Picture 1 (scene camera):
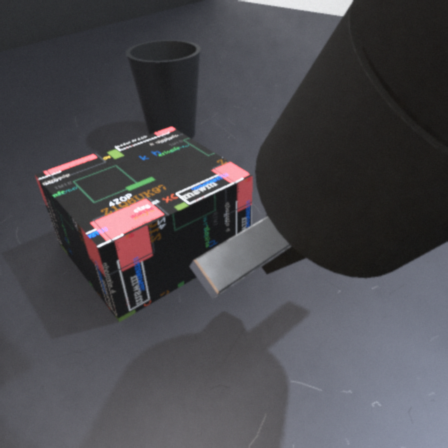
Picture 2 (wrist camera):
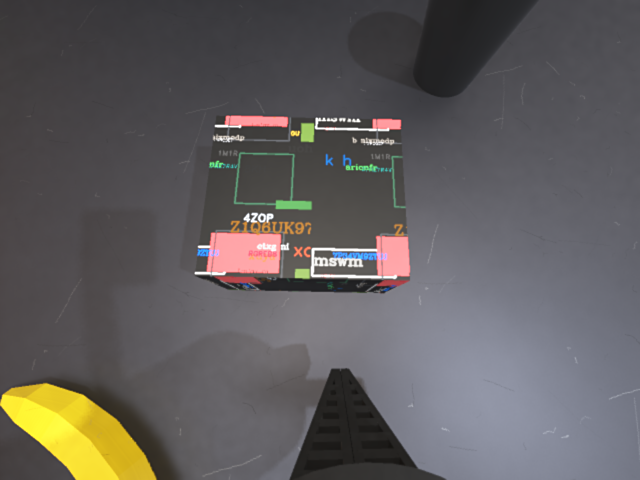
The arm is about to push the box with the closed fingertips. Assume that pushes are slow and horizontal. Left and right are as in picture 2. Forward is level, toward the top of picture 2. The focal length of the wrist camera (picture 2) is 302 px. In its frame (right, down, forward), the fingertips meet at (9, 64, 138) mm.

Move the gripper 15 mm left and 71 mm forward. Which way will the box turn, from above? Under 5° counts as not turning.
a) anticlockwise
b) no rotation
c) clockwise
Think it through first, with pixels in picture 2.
The push goes from (340, 378) to (308, 231).
In picture 2, it goes mostly up.
The center of mass is at (307, 212). Projected to the push's height, it's at (306, 205).
The push's line passes through the center of mass.
Pushing up, through the center of mass, slides it with almost no turn.
Answer: b

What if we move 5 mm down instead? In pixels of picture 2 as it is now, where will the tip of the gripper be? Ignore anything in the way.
(339, 378)

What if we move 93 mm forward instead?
(336, 192)

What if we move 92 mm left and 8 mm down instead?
(147, 376)
